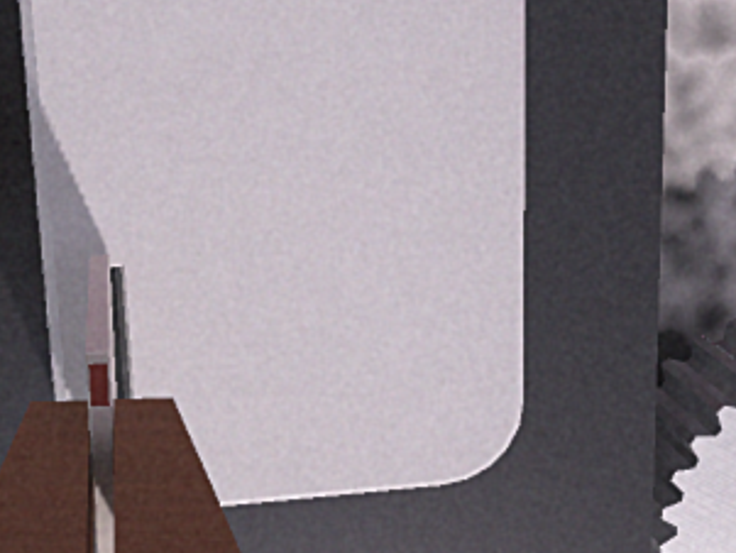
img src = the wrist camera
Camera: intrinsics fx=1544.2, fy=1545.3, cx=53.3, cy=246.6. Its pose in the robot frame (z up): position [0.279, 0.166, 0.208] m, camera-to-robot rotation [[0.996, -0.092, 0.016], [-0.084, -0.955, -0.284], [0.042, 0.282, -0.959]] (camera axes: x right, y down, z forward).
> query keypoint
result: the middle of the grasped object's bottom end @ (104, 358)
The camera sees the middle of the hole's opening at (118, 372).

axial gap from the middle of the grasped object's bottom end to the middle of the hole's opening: 0.5 mm
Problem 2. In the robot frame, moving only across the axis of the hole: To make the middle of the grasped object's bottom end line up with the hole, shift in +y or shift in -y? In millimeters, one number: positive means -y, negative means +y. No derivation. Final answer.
1.9
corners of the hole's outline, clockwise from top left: (98, 269), (121, 267), (136, 471), (114, 473)
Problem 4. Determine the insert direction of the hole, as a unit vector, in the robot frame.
[0.00, 0.00, -1.00]
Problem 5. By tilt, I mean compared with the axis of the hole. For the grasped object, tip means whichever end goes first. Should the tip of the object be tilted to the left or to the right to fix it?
The tip should be tilted to the left.
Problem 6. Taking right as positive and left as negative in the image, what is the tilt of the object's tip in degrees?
4°
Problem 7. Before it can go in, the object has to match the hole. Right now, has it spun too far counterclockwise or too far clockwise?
clockwise
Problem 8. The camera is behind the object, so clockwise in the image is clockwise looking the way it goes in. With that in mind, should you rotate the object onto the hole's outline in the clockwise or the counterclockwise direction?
Rotate it in the counterclockwise direction.
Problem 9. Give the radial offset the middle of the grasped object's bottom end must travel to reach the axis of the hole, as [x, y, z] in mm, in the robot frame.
[1.4, -1.9, 0.0]
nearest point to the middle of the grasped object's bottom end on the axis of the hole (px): (118, 373)
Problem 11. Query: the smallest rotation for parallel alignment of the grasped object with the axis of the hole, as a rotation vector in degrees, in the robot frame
[1, 4, 0]
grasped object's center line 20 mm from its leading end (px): (104, 427)
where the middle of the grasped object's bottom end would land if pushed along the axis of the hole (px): (104, 357)
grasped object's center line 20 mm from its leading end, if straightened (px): (119, 429)
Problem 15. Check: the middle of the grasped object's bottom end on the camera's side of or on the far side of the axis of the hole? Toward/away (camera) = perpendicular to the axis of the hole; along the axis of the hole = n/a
camera's side
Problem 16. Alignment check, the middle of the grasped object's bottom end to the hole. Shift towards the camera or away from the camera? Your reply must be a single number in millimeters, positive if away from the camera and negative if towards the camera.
2.1
